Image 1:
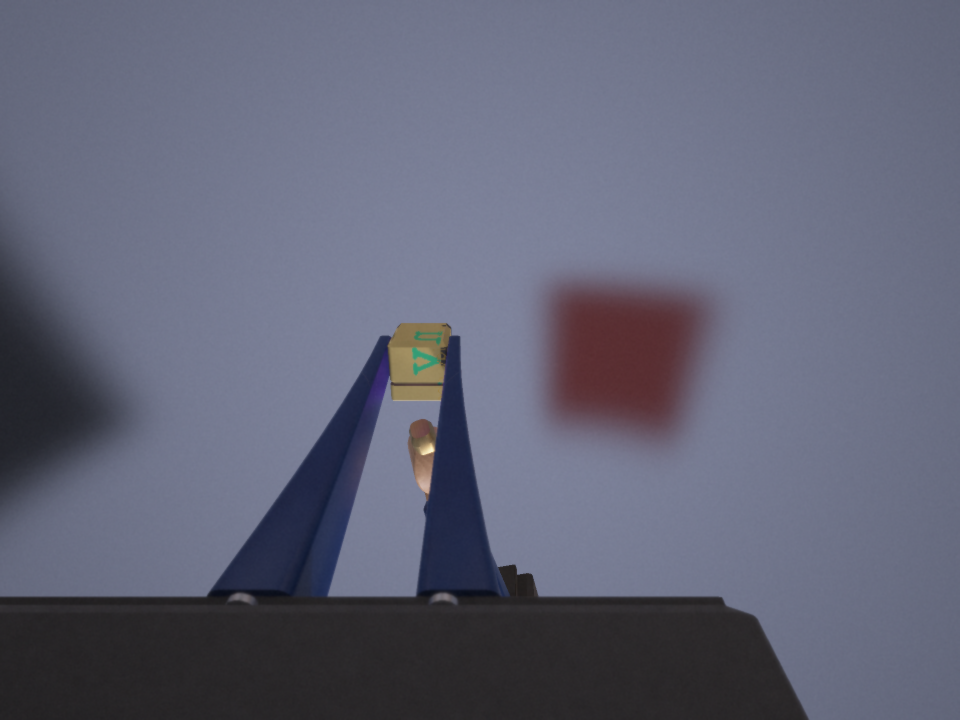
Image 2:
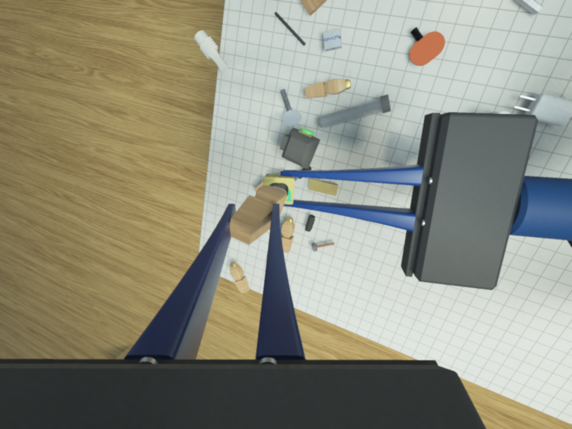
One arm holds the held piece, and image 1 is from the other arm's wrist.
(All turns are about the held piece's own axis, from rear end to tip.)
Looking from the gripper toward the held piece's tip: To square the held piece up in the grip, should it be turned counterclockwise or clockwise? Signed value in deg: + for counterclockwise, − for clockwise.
16
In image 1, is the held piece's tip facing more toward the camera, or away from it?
toward
